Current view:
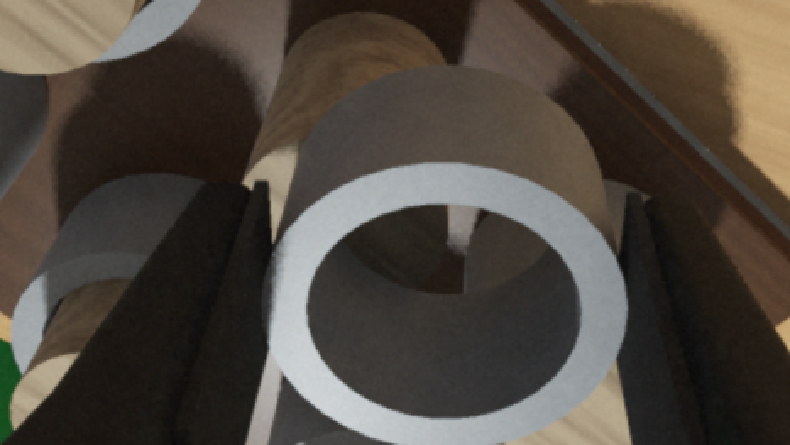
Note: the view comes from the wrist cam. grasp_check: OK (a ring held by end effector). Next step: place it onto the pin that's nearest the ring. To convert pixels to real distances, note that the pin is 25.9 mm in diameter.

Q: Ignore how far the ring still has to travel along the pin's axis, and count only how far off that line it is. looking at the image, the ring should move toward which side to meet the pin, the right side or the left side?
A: the left side

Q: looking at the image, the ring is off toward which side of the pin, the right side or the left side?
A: the right side

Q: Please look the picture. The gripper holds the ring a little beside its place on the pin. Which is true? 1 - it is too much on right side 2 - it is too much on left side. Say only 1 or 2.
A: 1

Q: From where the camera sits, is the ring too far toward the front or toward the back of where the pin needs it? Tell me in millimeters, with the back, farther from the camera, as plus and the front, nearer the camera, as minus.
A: -5 mm

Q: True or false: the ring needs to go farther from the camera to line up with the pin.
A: True
